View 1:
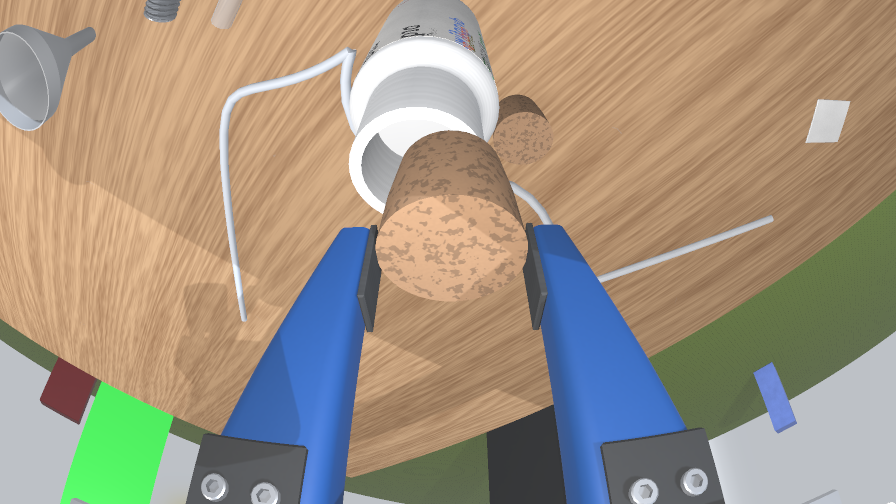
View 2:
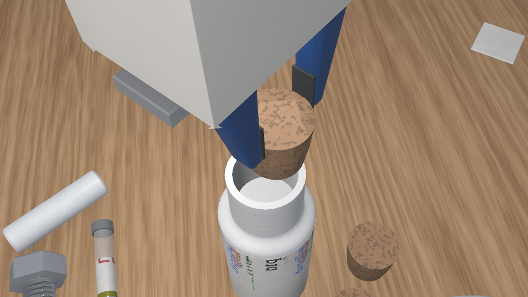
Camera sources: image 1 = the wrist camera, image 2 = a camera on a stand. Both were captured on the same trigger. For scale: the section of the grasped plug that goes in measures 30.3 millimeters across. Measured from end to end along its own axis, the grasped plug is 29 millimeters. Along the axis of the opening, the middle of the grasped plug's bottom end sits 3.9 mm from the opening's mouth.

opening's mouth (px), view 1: (417, 170)
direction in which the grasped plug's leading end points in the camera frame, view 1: [0.00, -0.72, 0.69]
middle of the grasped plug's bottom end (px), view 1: (450, 174)
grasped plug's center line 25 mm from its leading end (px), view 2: (276, 123)
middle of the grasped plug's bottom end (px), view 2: (275, 155)
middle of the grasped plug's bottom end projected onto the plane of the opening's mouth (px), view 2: (275, 159)
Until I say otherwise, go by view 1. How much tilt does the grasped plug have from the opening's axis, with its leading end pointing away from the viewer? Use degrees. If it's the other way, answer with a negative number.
-1.4
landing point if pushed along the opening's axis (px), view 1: (450, 166)
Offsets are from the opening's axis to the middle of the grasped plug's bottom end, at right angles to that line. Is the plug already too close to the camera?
Yes
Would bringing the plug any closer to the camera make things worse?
Yes
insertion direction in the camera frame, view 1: [0.00, -0.70, 0.71]
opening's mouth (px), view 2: (265, 173)
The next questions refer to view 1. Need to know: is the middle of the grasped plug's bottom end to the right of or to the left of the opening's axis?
right
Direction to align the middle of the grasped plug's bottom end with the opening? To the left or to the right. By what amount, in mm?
left, 8.7 mm
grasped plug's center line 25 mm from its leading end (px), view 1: (451, 242)
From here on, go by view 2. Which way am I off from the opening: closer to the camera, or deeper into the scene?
Deeper into the scene.
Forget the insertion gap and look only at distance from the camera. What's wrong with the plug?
Too far from the camera.
